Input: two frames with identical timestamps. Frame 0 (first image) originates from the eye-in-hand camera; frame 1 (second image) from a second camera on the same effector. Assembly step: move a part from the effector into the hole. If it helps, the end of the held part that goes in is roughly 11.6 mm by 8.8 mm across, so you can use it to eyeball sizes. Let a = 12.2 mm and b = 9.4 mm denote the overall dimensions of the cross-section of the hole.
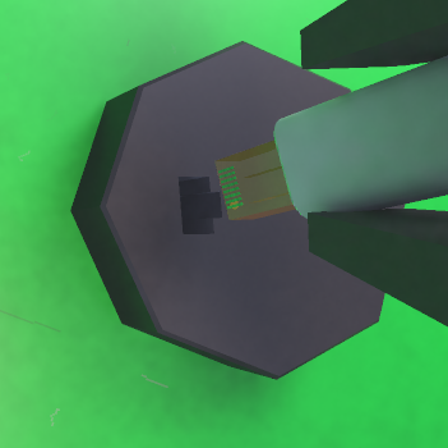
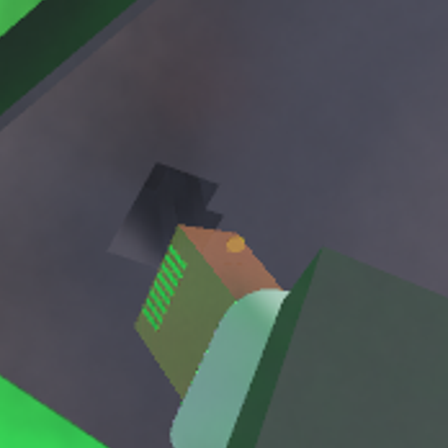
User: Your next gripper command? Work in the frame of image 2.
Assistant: Tilt the part's tail end 18° left, pivoting on its tip. Twist it 2° clockwise, as seen from its tail end. Move the part 0.12 cm left and 0.17 cm away from the camera. Then guide it straight in.
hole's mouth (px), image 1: (196,205)
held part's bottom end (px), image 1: (232,190)
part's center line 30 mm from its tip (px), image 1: (396,142)
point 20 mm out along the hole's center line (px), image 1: (260,198)
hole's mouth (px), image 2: (162,218)
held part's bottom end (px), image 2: (184,278)
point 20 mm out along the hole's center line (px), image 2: (182,346)
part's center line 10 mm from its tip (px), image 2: (229,339)
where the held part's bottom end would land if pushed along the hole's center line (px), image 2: (171,203)
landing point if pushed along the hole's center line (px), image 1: (195,195)

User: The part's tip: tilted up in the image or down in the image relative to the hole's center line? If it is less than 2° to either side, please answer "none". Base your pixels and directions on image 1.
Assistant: down
